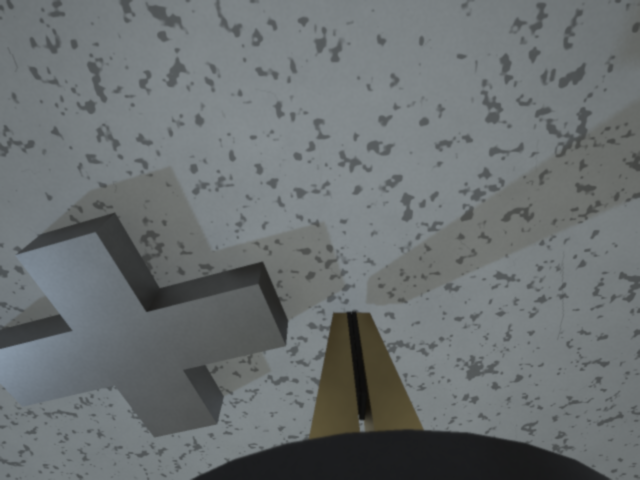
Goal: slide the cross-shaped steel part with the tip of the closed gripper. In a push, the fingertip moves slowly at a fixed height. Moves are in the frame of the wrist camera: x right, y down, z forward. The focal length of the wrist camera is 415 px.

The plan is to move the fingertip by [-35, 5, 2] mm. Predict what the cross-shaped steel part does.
It slides along with almost no turn.

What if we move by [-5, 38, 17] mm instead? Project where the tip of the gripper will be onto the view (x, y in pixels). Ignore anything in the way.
[331, 429]
